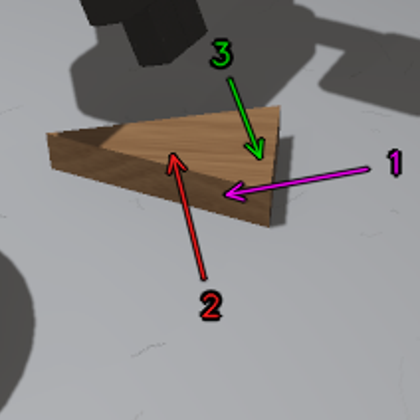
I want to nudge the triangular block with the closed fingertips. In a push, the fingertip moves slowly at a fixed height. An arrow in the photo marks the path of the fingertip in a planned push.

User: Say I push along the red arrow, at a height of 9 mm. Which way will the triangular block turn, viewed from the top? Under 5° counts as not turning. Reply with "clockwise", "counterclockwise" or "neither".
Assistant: clockwise
